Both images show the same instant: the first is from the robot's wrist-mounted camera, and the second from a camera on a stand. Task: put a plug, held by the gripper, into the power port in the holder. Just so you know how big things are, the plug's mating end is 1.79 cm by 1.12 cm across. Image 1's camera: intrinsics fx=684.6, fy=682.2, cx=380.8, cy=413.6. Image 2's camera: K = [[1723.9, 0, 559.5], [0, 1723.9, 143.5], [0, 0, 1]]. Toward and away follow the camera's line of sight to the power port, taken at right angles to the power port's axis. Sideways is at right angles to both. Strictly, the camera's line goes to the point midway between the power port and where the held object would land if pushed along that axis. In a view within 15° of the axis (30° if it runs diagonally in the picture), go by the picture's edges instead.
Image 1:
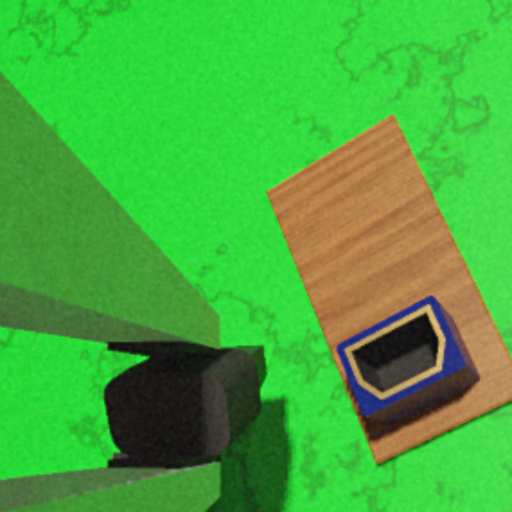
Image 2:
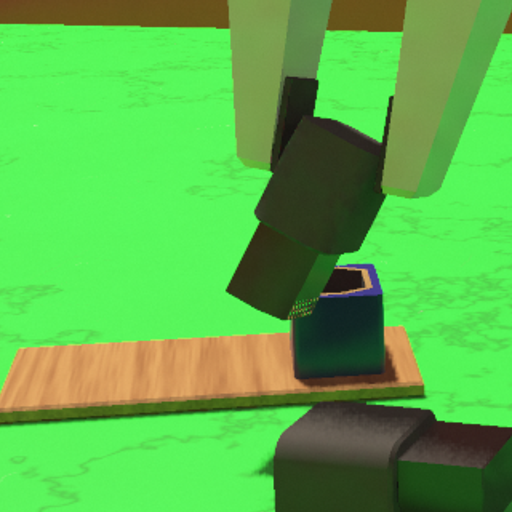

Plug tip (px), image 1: [227, 371]
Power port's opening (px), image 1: [398, 355]
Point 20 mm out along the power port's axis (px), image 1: [365, 332]
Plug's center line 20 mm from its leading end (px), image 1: [194, 395]
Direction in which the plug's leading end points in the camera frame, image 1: [0.11, -0.30, 0.95]
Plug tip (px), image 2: [270, 303]
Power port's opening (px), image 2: [334, 280]
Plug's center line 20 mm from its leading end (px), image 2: [321, 203]
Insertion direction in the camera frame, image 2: [0.00, 0.98, 0.19]
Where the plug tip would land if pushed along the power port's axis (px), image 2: [271, 336]
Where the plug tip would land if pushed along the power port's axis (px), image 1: [241, 376]
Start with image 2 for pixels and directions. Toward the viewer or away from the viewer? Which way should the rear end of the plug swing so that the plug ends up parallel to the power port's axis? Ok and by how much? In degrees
2° toward
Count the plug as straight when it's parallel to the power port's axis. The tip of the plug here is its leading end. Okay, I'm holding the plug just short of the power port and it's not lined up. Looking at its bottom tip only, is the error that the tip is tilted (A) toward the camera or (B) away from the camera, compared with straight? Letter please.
A
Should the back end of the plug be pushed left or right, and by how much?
Left, 28°
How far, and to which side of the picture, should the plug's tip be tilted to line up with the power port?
28° to the right
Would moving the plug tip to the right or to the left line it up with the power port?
Right
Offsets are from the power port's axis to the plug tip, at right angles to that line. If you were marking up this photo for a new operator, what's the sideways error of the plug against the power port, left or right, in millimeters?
Left, 12 mm
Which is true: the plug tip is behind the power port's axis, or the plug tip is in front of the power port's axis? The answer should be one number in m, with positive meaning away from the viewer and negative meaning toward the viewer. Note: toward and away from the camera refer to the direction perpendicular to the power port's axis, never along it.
-0.036
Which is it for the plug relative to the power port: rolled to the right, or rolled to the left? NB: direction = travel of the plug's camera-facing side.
Left
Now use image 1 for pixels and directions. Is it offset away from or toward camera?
Away
